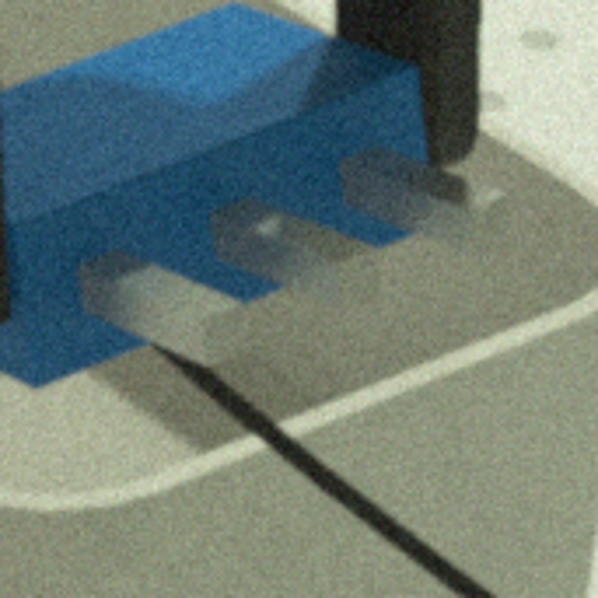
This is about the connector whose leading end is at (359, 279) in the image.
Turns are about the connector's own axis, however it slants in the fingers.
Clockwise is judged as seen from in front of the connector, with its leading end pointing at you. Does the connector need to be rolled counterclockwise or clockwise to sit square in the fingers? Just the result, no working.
Clockwise
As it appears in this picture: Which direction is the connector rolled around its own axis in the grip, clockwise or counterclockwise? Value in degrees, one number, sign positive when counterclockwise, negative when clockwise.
5
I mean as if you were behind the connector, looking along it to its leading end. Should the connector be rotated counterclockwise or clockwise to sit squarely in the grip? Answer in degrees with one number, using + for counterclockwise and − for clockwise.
5
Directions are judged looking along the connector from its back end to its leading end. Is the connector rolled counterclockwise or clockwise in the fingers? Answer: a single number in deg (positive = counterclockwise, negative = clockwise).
-5
